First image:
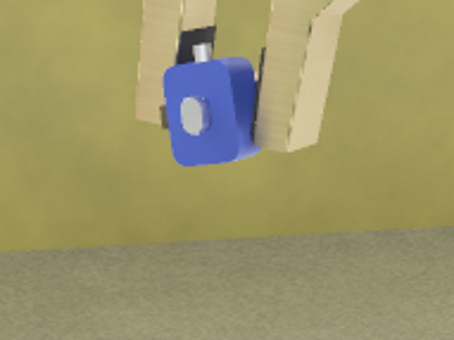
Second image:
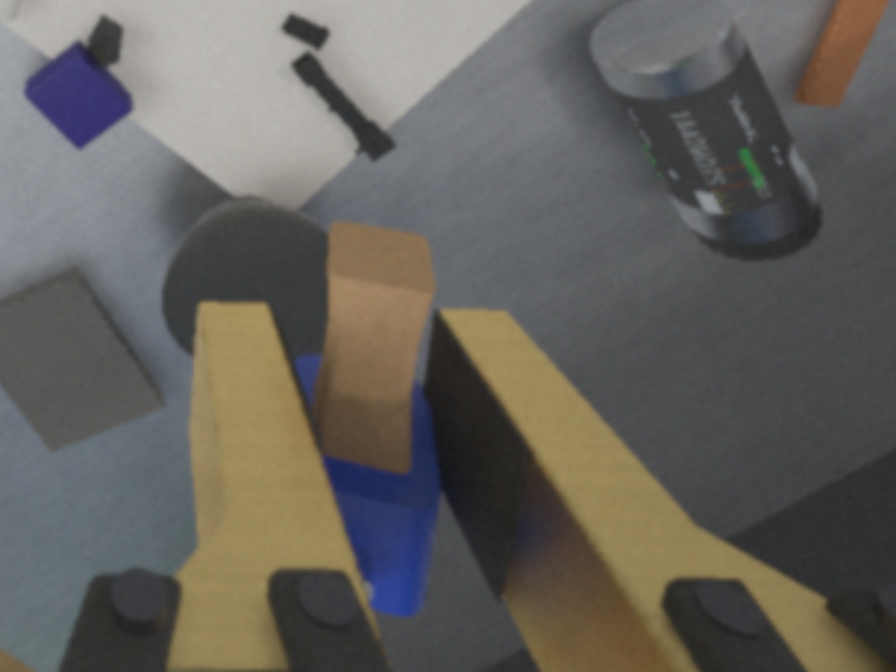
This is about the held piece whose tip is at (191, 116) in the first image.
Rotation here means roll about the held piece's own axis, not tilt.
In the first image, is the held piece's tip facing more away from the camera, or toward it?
Toward

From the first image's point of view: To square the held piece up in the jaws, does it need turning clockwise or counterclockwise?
Clockwise

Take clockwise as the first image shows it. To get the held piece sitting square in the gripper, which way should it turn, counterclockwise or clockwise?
Clockwise

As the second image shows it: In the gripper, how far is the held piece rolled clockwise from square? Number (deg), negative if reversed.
17.5

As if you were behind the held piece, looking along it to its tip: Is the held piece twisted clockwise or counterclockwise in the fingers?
Clockwise
